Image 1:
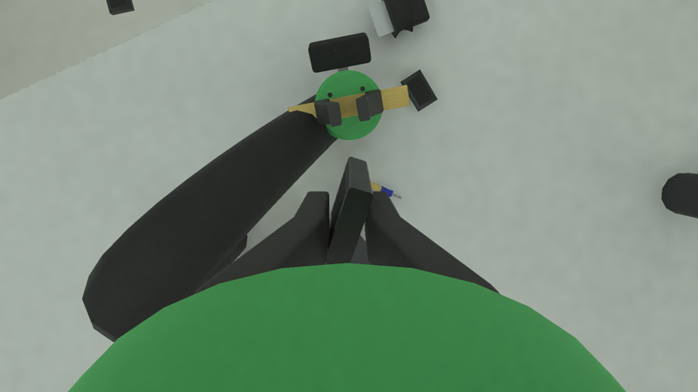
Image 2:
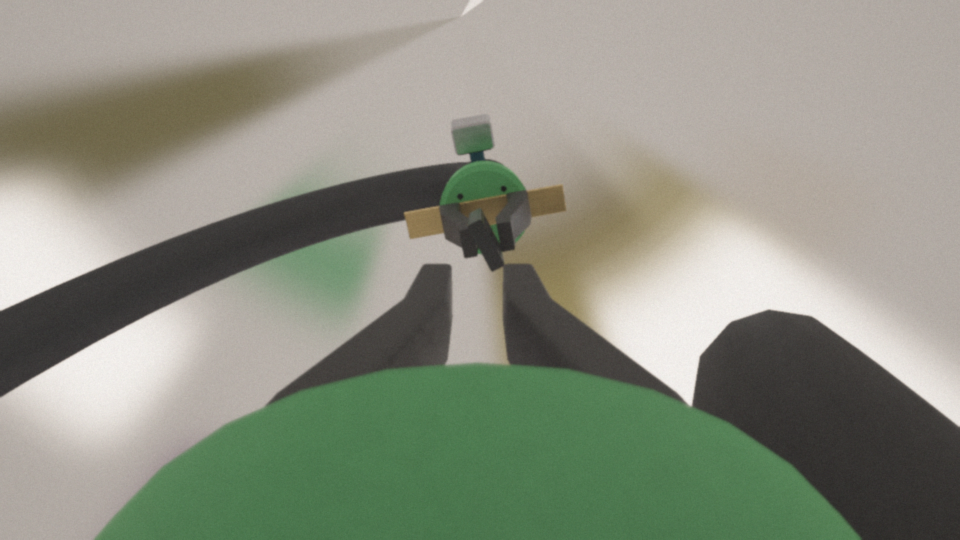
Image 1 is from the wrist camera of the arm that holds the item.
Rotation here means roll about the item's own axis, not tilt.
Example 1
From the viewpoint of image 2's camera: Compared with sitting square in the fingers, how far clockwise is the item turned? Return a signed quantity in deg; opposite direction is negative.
-17
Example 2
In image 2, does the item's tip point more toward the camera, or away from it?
toward
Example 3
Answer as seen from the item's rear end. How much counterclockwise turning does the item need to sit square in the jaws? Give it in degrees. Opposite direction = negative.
17
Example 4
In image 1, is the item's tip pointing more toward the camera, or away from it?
away
